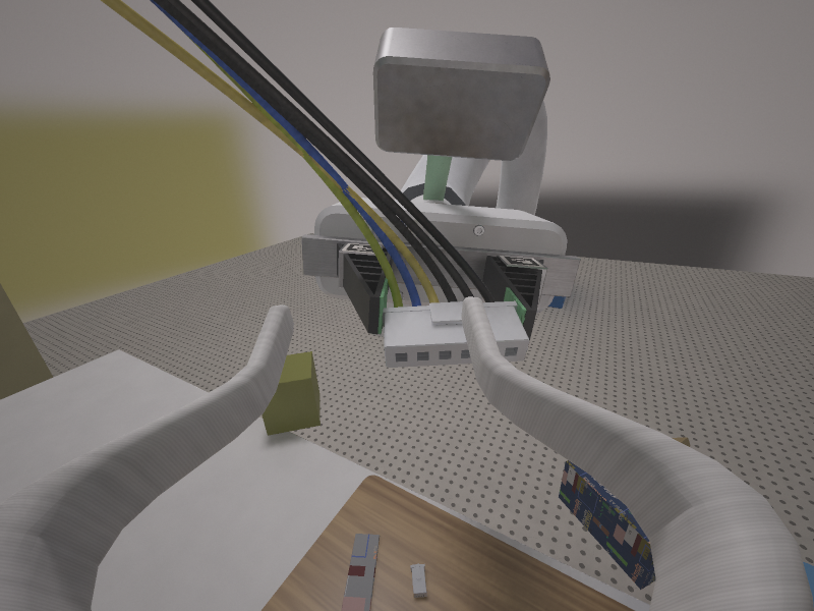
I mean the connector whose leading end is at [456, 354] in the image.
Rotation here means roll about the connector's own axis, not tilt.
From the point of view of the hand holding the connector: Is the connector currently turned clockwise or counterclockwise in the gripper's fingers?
clockwise
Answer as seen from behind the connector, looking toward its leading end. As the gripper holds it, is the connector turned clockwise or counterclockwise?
clockwise
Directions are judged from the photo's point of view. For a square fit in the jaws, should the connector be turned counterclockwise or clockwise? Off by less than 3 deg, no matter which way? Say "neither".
clockwise
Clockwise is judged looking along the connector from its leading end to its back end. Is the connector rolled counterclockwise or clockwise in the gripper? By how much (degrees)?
6 deg counterclockwise
